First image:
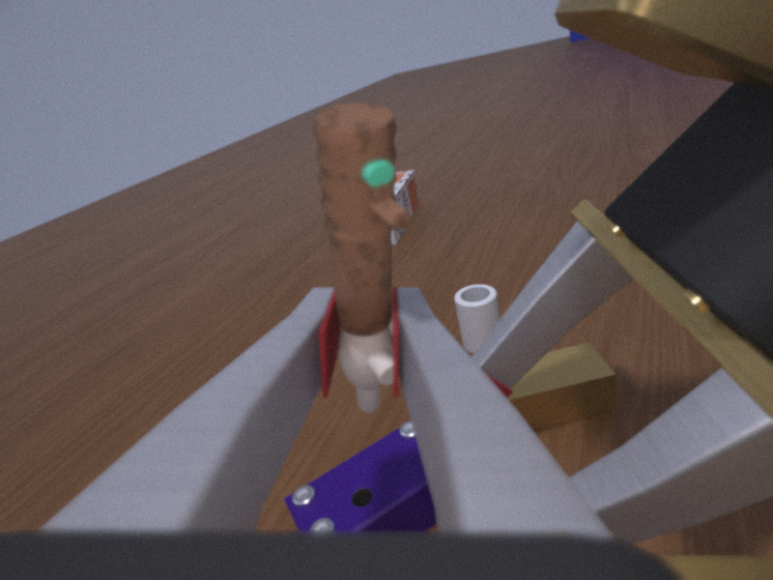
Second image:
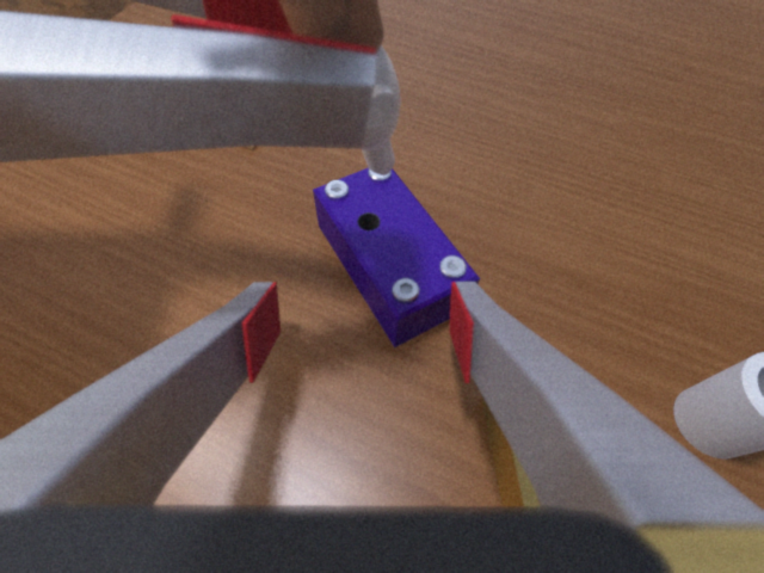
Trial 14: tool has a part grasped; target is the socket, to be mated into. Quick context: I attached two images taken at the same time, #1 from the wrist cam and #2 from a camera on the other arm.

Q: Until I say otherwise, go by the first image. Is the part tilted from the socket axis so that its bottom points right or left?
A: Left
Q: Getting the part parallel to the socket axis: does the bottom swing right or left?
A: Right
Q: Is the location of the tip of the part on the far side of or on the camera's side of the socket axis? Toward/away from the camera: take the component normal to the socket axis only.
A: Far side
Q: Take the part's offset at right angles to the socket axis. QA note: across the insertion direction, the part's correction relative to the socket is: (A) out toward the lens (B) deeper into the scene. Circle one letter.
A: A
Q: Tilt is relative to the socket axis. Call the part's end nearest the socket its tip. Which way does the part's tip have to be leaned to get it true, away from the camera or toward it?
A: Toward
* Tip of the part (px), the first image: (369, 410)
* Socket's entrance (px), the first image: (362, 497)
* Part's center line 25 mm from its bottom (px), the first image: (366, 345)
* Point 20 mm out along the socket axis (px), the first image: (344, 448)
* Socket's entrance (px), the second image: (368, 221)
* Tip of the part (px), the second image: (384, 170)
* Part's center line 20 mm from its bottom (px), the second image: (363, 107)
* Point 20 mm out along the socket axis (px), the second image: (368, 169)
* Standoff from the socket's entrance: 29 mm
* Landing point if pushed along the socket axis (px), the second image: (381, 248)
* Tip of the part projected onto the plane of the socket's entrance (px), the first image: (392, 481)
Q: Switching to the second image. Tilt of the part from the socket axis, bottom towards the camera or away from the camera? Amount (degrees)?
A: 12.2 degrees away
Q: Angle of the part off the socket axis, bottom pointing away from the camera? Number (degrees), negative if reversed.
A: 12.2
